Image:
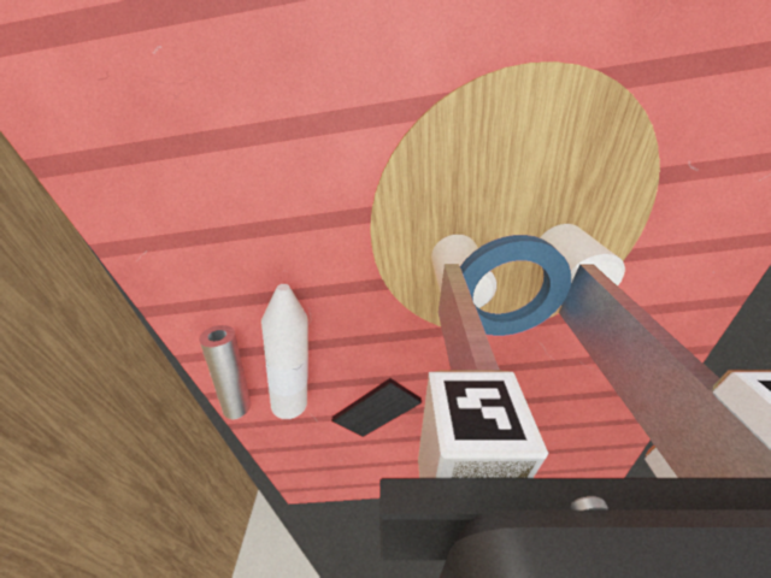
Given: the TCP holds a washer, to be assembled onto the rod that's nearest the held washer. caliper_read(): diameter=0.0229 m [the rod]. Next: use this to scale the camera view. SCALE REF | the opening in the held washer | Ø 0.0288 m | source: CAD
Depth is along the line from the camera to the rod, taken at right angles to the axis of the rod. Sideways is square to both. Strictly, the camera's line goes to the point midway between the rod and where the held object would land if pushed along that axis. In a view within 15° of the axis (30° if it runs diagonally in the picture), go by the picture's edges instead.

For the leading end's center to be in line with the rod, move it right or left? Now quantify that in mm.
left, 14.0 mm

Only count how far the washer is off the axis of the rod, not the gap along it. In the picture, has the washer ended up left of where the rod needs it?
No

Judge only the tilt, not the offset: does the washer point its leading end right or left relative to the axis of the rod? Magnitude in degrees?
left, 1°

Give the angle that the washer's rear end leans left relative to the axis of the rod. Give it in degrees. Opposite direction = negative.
-1
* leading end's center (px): (506, 285)
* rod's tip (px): (469, 292)
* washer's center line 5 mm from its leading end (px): (510, 292)
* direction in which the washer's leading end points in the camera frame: [-0.02, -0.56, 0.83]
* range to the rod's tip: 12.9 cm
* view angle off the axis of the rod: 39°
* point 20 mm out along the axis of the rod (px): (482, 325)
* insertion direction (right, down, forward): [-0.01, -0.57, 0.82]
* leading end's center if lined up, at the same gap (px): (470, 294)
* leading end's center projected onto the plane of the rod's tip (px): (504, 283)
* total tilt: 1°
